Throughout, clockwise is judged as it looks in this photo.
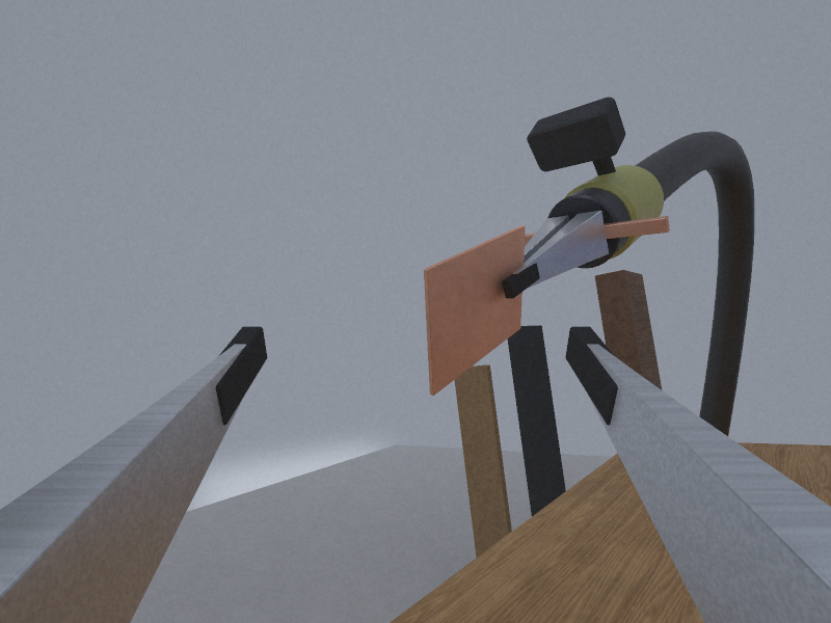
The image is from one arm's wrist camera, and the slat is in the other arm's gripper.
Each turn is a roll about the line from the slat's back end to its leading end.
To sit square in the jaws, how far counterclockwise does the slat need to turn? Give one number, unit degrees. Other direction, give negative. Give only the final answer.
14
